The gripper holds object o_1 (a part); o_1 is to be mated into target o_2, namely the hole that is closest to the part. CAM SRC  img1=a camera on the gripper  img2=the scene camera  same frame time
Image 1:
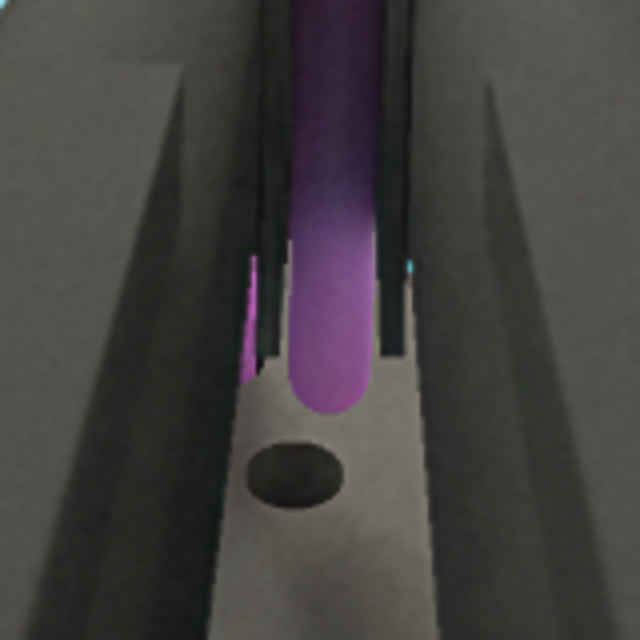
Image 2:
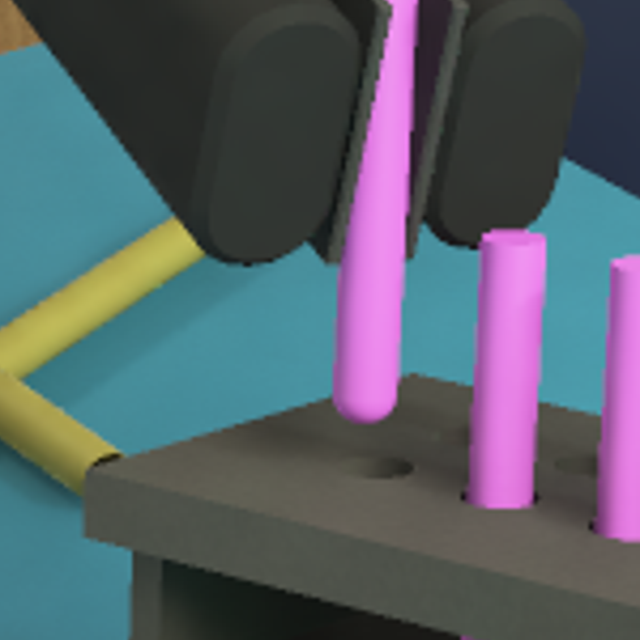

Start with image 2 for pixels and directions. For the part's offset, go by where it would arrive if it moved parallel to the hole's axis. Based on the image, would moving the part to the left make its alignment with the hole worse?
Yes
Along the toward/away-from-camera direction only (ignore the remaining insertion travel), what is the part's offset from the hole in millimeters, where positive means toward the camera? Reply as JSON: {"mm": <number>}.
{"mm": 2.1}
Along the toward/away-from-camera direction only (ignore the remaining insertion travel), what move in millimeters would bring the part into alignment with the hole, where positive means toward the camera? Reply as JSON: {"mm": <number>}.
{"mm": -2.1}
